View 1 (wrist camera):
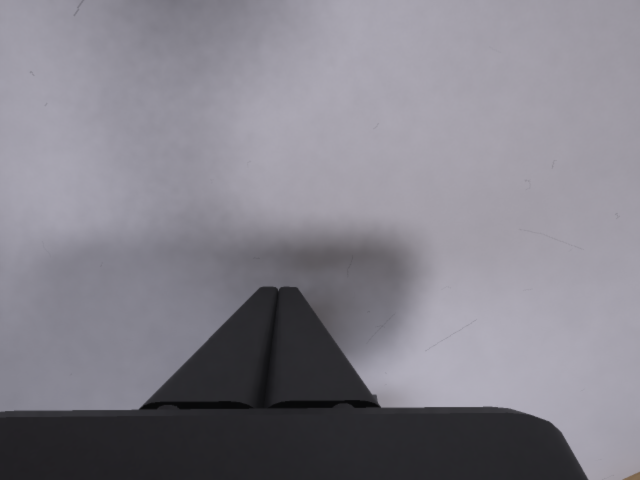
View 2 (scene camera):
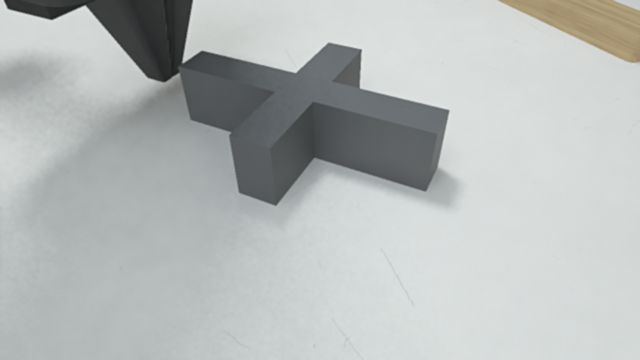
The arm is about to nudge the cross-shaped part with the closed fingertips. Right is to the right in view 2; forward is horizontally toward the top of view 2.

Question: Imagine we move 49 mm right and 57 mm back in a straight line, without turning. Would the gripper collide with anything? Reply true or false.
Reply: true
